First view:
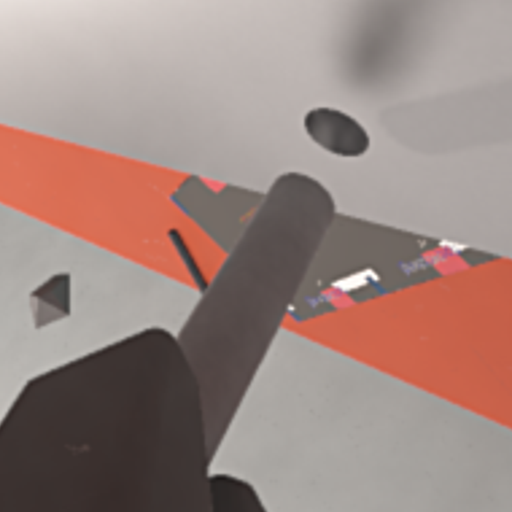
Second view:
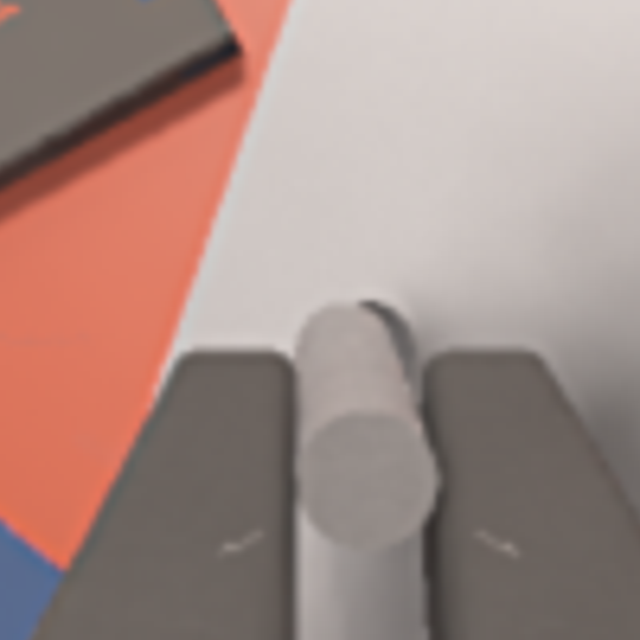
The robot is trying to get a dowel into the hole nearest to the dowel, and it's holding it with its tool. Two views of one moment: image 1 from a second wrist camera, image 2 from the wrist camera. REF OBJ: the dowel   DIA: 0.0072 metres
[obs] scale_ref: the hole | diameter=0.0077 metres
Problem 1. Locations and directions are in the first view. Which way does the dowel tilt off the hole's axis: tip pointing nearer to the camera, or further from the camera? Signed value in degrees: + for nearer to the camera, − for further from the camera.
-14
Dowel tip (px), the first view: (302, 201)
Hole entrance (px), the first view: (336, 132)
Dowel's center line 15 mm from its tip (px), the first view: (245, 301)
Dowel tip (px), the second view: (344, 350)
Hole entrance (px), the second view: (366, 350)
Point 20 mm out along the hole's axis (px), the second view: (318, 351)
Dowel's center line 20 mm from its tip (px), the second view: (352, 396)
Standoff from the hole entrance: 10.2 mm
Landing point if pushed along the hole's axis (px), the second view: (367, 350)
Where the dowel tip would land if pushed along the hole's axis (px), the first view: (336, 132)
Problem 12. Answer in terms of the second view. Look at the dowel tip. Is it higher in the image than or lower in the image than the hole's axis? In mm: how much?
0.0 mm
